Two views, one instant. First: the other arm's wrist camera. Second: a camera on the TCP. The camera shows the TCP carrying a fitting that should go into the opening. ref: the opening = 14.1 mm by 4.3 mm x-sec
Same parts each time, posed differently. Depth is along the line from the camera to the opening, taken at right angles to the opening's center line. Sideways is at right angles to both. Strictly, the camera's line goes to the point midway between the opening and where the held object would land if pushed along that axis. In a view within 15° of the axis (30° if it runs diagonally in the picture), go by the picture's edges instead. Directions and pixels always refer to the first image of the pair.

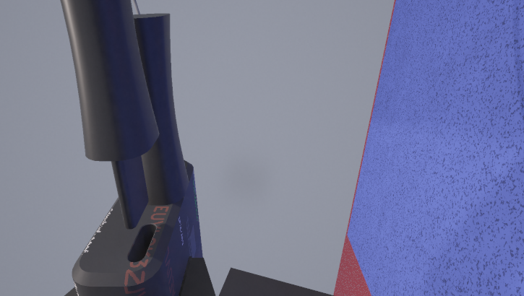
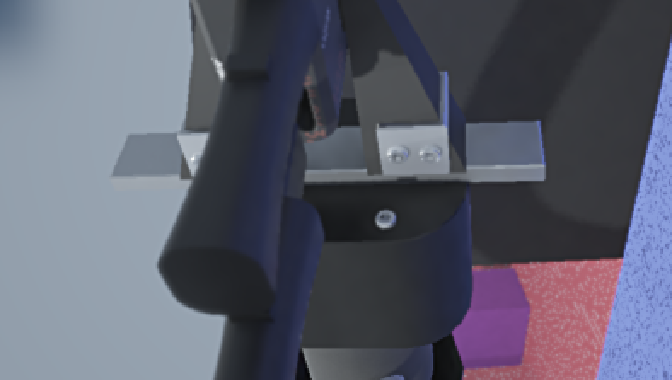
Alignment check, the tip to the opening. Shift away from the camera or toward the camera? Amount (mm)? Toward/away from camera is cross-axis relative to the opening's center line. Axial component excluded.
0.0 mm
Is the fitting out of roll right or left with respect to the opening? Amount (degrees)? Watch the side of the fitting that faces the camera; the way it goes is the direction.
0 degrees
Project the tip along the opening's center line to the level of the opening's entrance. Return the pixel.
(142, 241)

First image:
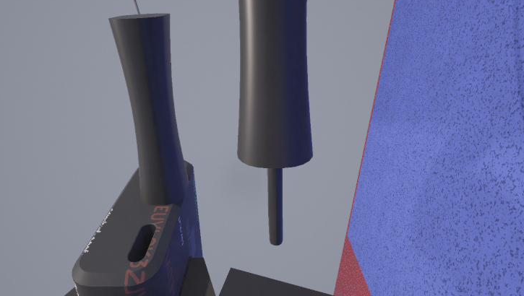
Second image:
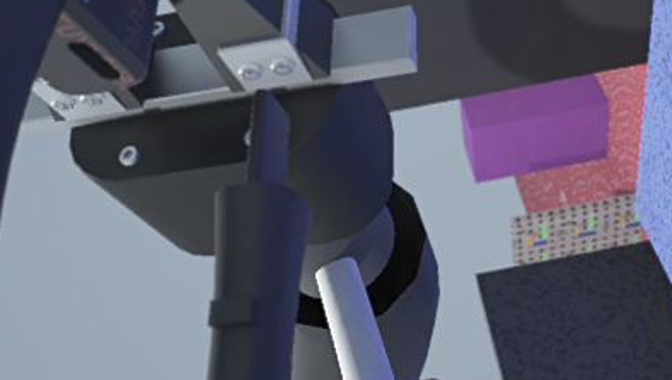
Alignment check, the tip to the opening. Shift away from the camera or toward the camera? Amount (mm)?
Away, 14.5 mm
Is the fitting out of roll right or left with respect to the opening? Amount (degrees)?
Left, 1 degree
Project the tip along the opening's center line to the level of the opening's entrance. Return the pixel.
(274, 264)
